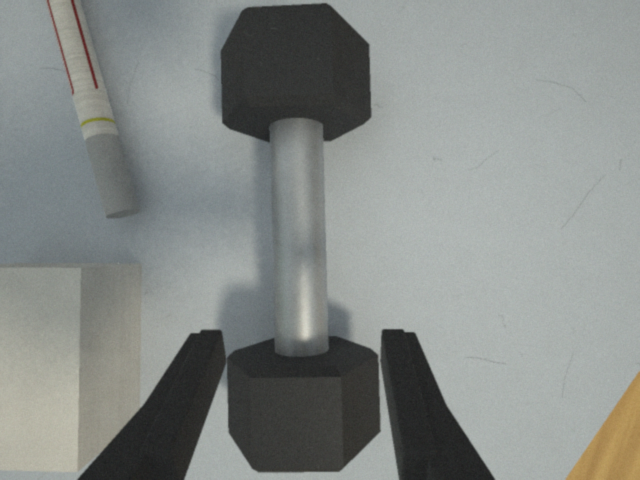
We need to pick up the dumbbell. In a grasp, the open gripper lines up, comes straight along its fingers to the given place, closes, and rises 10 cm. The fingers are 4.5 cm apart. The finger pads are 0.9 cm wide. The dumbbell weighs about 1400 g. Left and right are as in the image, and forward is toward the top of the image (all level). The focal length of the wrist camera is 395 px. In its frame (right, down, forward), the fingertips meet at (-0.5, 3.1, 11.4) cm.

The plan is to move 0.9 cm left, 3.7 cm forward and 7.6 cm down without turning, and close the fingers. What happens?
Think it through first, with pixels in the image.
Open fingertips: (250, 230) and (343, 228)
Their height above the table: 1.6 cm
Way in: clear.
The fingers overlap it by 3.0 cm from their tips.
Width at the pads: 2.4 cm
Once gripped, the pads press on it head-on.
Weight: about 1400 g
Center of mass: (299, 237)
The pads can hold that.
Answer: It's held firmly, and lifts cleanly.

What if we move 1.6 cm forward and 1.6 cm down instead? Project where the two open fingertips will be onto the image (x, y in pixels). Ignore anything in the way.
(238, 286) and (374, 284)

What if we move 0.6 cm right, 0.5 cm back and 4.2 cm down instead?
(270, 332) and (385, 332)

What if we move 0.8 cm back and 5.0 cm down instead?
(258, 334) and (366, 334)
